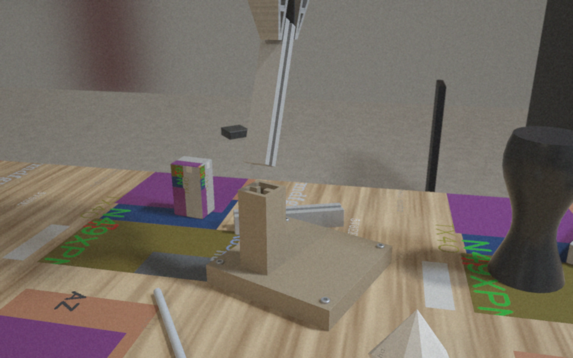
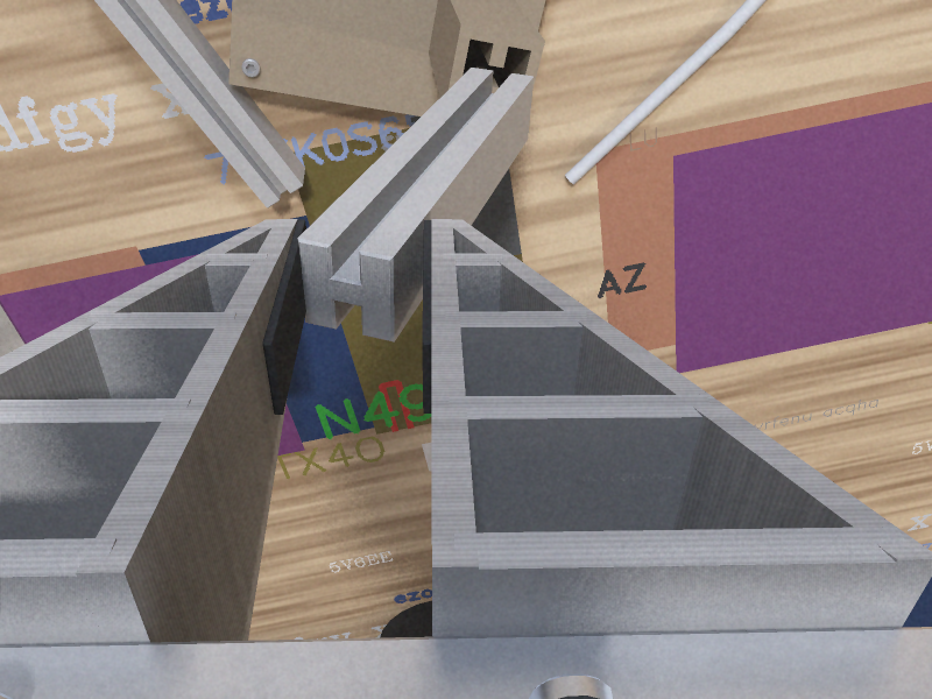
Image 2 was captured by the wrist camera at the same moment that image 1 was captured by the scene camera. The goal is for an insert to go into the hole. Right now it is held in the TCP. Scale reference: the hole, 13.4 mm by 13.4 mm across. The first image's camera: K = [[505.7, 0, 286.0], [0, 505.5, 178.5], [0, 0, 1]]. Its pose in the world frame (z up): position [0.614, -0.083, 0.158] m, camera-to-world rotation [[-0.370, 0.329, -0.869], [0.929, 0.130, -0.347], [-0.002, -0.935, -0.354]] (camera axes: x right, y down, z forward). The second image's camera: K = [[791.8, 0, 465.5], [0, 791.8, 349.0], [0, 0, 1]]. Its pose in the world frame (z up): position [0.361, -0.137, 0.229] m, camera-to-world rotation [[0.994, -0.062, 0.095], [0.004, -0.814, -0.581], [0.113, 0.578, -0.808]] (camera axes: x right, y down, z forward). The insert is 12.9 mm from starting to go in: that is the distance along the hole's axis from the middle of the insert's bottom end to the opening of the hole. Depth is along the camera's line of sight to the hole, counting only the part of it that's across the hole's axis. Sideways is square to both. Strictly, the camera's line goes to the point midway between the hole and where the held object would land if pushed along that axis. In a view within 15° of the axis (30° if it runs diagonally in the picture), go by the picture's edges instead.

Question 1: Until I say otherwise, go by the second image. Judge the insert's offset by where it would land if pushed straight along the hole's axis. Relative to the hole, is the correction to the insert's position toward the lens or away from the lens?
Toward the lens
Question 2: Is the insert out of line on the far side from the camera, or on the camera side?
On the far side from the camera, 1.2 mm.
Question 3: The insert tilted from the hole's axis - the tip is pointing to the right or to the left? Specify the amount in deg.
21° right
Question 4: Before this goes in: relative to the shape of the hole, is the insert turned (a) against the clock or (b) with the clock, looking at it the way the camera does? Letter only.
a
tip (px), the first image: (259, 164)
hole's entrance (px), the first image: (261, 188)
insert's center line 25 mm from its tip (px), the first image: (266, 117)
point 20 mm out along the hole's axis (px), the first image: (261, 152)
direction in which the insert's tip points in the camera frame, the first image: [-0.14, 0.99, -0.02]
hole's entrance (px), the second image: (493, 76)
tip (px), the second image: (500, 103)
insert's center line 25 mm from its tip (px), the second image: (464, 147)
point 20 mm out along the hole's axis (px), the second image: (508, 107)
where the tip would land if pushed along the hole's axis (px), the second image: (491, 83)
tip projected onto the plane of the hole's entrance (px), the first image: (259, 187)
